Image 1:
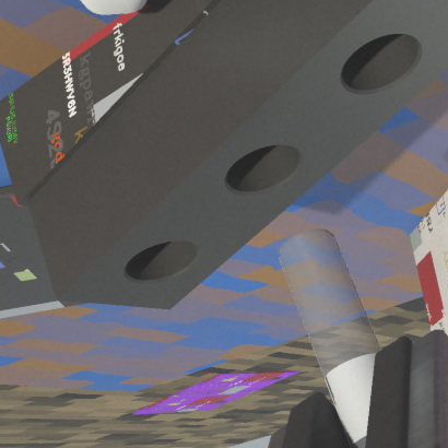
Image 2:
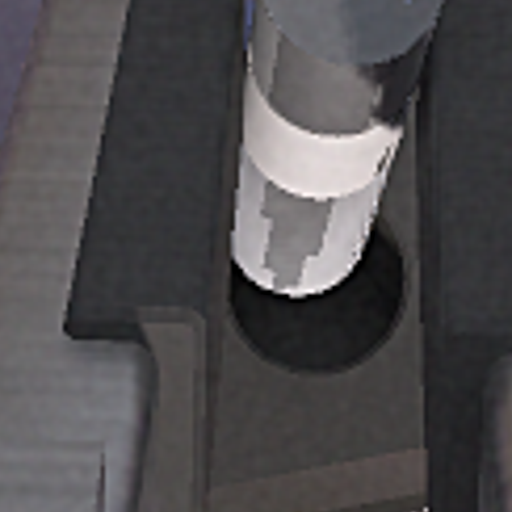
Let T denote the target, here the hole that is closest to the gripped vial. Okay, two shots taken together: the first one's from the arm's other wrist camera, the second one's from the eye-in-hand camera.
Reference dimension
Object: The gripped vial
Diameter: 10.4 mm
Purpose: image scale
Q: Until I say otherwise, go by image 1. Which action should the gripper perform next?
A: Tilt the gripped vial's back end 2.6° nearer to the camera, pivoting on its leading end. Shift the gripped vial 1.6 mm to the left and 1.3 mm further from the camera. Then push it straight in.
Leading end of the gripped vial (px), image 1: (305,243)
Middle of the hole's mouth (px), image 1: (264,170)
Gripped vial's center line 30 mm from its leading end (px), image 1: (367,400)
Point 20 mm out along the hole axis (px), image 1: (303,261)
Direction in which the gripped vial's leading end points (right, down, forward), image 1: [-0.39, -0.84, 0.37]
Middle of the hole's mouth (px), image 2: (315,273)
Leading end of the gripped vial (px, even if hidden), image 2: (295,223)
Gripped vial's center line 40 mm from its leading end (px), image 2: (340,26)
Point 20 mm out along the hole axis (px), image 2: (324,206)
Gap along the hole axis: 17.5 mm
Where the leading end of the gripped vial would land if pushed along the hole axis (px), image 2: (290,280)
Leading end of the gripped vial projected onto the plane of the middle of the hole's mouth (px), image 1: (271,164)
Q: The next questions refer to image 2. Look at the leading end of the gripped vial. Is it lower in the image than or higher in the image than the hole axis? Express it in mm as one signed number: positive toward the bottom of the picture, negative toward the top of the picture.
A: 0.6
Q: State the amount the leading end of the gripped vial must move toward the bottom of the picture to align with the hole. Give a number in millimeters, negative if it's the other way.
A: -0.6
